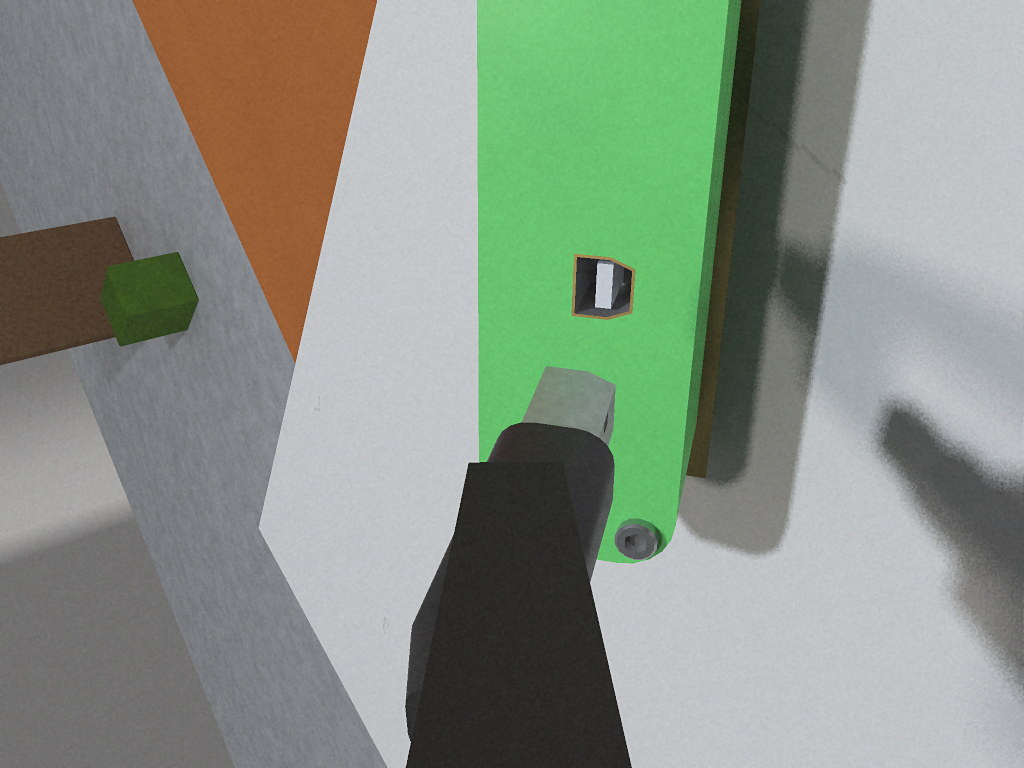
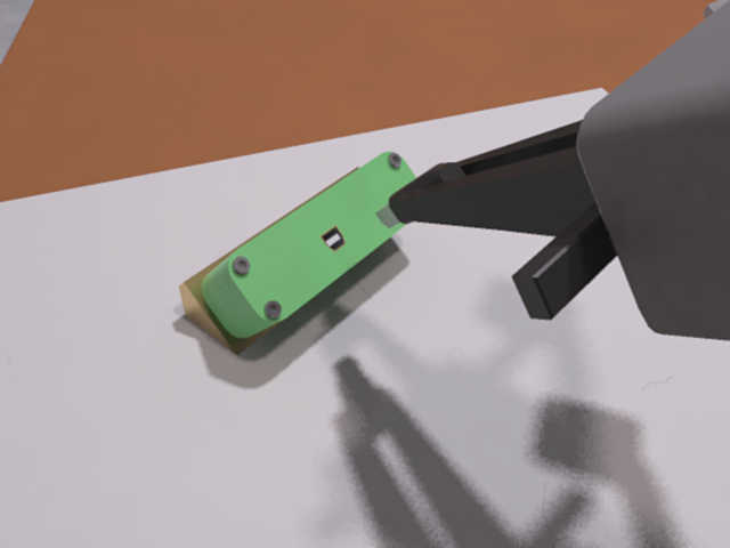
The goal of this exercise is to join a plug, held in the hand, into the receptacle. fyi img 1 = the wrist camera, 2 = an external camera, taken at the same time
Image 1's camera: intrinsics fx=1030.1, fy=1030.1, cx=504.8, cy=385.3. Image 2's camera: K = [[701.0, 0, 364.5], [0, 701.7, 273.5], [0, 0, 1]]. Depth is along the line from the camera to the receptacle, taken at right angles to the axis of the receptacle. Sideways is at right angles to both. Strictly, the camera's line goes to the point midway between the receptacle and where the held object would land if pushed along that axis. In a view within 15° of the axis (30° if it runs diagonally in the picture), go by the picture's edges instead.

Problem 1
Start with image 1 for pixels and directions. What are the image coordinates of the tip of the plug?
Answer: (580, 401)
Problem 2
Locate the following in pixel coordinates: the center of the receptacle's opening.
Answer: (603, 288)
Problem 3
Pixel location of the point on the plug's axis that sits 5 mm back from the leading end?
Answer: (570, 428)
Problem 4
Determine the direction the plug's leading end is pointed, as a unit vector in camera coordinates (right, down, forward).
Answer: [0.26, -0.53, 0.81]
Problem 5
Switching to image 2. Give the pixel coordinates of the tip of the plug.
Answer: (388, 216)
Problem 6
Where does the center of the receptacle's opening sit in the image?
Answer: (334, 239)
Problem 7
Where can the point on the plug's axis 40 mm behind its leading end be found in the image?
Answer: (448, 179)
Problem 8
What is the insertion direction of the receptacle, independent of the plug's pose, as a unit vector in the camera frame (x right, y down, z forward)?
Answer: [-0.49, 0.26, 0.83]
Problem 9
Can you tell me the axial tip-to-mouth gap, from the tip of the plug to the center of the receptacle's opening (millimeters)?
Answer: 35.2 mm
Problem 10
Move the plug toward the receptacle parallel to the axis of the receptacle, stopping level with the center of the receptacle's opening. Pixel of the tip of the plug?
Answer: (341, 245)
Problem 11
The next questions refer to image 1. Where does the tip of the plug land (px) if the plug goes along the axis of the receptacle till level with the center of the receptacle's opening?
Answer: (631, 282)
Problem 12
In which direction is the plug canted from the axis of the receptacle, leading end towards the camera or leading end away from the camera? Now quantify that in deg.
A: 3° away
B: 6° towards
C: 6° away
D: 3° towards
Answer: B
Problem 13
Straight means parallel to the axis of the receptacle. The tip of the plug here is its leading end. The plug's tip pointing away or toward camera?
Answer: toward
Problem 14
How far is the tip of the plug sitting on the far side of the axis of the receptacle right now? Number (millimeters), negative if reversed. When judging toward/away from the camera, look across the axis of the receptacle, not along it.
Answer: -2.4
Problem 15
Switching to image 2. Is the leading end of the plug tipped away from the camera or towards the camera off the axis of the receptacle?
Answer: Away
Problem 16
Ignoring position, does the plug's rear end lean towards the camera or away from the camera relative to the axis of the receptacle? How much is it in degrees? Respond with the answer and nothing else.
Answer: Towards, 6°
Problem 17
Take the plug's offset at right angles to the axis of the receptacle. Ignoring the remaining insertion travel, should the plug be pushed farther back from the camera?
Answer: No.
